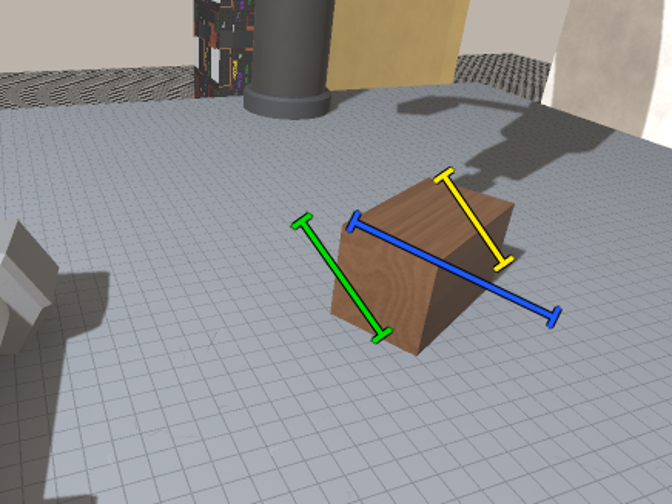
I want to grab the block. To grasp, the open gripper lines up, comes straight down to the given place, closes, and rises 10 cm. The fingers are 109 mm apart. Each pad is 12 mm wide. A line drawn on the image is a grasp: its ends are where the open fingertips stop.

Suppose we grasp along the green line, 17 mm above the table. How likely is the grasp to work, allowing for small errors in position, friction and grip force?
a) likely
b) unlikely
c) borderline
b
